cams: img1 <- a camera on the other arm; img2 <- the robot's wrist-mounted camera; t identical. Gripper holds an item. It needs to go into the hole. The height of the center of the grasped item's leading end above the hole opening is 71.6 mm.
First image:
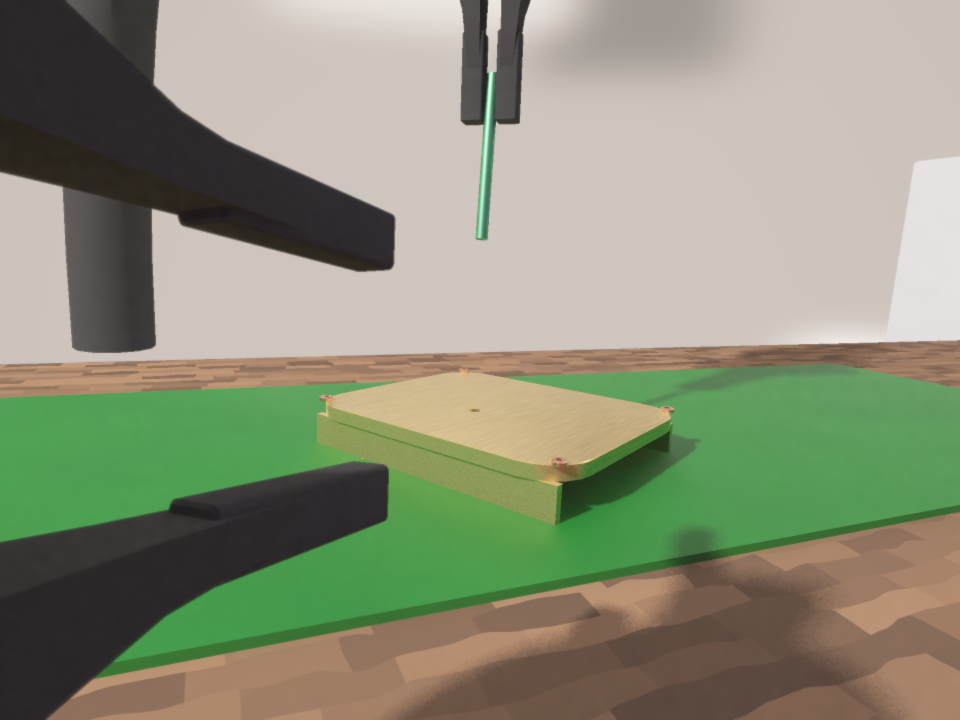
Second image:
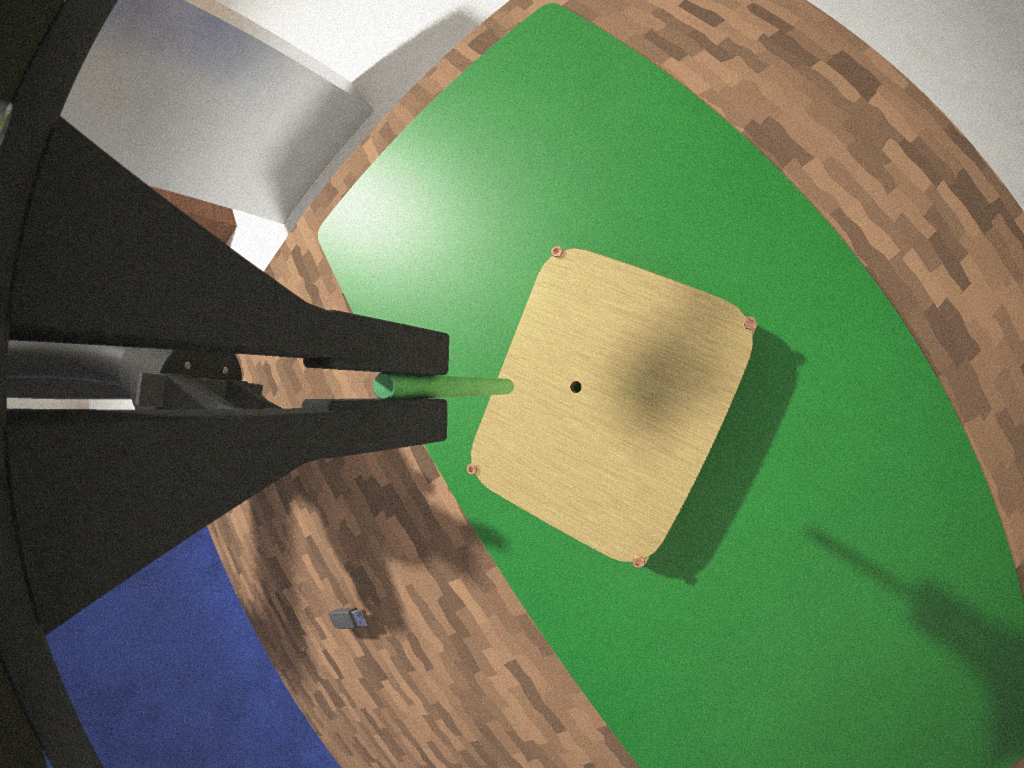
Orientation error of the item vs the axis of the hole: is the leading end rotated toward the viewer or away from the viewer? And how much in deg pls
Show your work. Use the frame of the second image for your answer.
Leading end at (506, 386)
50 mm back along its center line: (425, 386)
If it were straight, that would be at (404, 385)
The difference has a component of 20.7 px toward the viewer
At about 3.65 px/mm, that's 20.7 / 3.65 = 5.7 mm
Its back end leans asin(5.7 / 50) = 7° that way, so its leading end points away from the viewer
=> 7° away
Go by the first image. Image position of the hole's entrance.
(474, 410)
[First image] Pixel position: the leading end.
(481, 239)
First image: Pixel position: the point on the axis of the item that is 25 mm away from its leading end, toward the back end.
(485, 177)
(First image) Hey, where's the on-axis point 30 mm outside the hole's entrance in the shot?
(477, 341)
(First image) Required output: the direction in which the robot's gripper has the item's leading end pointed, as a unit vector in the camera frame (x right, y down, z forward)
[-0.07, 1.00, 0.07]
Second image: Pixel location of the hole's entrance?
(575, 386)
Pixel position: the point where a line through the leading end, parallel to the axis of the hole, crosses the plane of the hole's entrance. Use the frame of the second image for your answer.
(575, 386)
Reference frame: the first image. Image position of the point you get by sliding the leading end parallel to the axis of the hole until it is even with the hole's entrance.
(474, 410)
